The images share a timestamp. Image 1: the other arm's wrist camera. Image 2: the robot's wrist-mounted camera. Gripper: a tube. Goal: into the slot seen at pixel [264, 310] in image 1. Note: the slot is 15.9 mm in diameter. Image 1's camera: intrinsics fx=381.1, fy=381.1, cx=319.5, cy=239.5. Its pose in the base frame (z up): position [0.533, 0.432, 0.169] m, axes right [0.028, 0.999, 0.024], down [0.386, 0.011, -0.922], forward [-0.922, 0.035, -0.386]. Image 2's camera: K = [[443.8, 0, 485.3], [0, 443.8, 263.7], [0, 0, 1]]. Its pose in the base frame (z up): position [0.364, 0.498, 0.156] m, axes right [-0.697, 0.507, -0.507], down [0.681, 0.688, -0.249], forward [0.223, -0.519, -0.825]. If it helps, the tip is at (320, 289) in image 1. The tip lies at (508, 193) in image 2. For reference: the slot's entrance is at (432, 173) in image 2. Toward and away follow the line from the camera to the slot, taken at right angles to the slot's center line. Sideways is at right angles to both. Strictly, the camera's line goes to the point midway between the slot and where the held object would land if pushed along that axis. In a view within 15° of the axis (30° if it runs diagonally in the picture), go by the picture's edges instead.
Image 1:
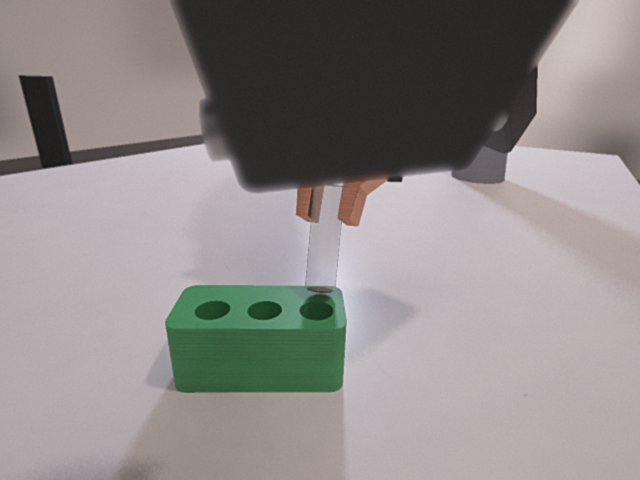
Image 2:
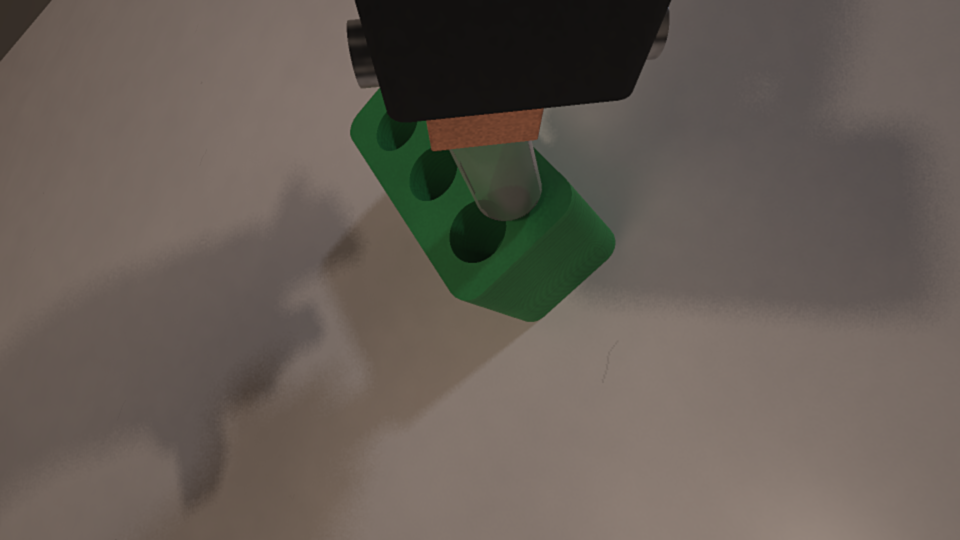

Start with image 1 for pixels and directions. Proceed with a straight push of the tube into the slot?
No. Tilt the tube's rear end 5° to the left and 17° nearer to the camera, pivoting on its tip. Shift the tube 26 mm to the left and 11 mm nearer to the camera. Then push it straight in.
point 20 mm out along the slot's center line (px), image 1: (263, 271)
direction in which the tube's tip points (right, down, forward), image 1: [-0.09, 0.99, 0.09]
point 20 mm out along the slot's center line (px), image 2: (379, 136)
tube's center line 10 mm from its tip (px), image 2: (499, 167)
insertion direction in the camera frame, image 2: [0.51, 0.25, 0.83]
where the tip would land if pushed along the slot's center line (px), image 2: (516, 200)
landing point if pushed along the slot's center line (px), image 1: (319, 296)
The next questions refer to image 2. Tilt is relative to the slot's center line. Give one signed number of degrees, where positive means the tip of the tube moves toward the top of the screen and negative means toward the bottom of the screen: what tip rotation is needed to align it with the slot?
16
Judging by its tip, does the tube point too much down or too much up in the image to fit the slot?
down
